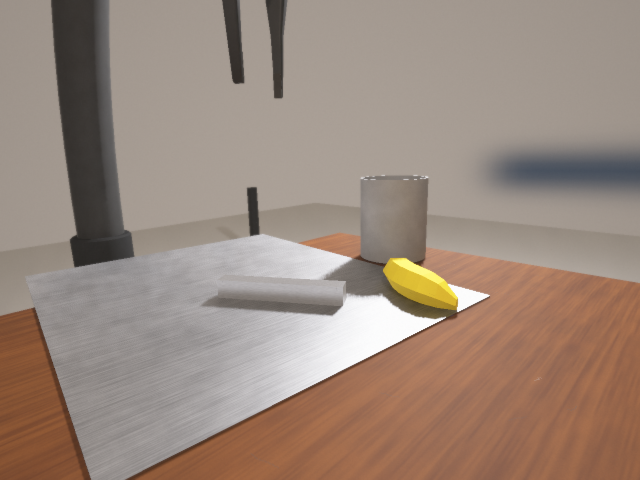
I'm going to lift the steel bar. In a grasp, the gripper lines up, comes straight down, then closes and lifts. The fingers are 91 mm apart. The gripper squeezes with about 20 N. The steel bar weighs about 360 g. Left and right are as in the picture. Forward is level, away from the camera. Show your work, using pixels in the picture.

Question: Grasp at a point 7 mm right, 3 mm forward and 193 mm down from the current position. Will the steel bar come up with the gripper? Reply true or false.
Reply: Open fingertips: (263, 312) and (292, 279)
Their height above the table: 6 mm
Way in: clear.
The fingers overlap it by 14 mm from their tips.
Width at the pads: 17 mm
Once gripped, the pads press on it head-on.
Weight: about 360 g
Center of mass: (280, 289), 0 mm horizontally from the middle of where it's gripped
The pads can hold that.
Answer: true
